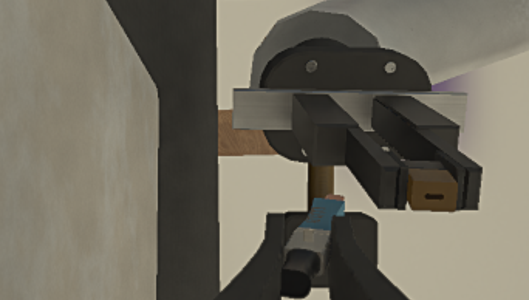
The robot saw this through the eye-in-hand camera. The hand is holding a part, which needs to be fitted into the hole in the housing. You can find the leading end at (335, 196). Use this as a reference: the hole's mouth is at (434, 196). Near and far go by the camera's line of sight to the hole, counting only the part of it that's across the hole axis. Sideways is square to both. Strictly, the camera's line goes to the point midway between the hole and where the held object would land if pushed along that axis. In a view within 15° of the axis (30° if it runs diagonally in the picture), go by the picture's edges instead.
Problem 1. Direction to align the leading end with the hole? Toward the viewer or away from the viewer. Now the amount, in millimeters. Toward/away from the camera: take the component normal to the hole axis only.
11.6 mm away
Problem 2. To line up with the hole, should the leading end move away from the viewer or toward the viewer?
away
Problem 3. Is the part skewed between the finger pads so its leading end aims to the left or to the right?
right
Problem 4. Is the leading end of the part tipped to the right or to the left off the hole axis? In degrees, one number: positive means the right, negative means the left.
10
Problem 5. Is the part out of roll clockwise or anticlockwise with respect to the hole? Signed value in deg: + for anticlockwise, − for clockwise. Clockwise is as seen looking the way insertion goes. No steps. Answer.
0
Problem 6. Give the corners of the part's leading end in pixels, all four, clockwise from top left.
(327, 193), (344, 195), (344, 199), (327, 197)
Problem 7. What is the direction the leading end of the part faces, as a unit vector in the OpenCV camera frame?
[0.27, -0.23, 0.94]
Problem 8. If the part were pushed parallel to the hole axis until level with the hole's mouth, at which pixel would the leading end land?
(334, 191)
